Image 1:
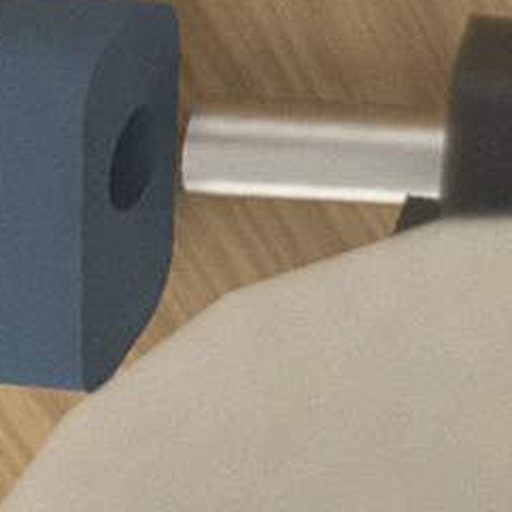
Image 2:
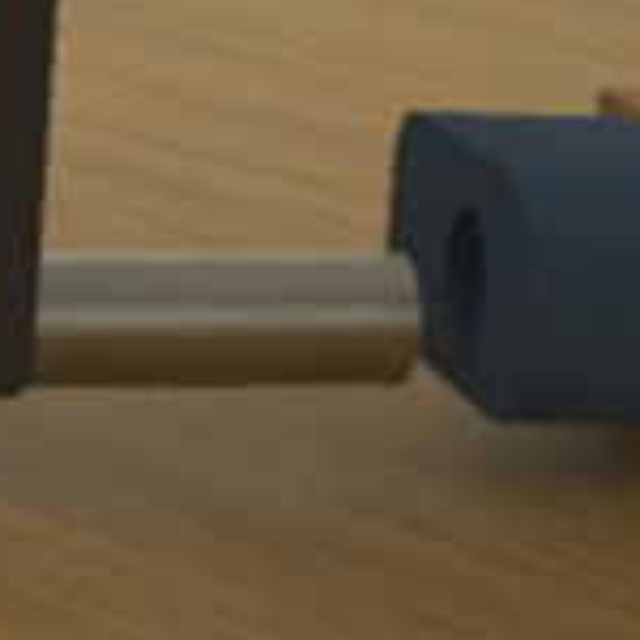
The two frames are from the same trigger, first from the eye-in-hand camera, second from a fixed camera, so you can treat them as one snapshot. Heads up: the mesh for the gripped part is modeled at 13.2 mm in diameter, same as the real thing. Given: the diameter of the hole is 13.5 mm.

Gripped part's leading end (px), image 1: (203, 143)
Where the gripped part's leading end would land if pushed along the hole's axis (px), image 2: (461, 320)
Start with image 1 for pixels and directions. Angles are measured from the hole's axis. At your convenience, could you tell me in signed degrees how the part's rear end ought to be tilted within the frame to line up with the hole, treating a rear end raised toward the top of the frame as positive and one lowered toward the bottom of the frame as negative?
-3°
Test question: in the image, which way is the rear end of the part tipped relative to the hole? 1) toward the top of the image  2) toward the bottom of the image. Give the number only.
1
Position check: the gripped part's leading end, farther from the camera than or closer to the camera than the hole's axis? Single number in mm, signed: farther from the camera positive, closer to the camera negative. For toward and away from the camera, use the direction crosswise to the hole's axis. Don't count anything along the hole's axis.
4
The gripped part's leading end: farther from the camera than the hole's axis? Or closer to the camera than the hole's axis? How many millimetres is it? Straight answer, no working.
4 mm farther
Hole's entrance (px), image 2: (465, 273)
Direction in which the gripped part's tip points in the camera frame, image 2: [0.97, 0.03, 0.25]
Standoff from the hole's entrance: 7 mm
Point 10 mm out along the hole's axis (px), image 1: (214, 164)
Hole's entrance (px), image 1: (136, 156)
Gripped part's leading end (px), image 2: (398, 319)
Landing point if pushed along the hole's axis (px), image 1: (153, 137)
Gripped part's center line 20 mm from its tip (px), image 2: (207, 320)
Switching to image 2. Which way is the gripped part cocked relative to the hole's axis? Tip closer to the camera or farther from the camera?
Farther
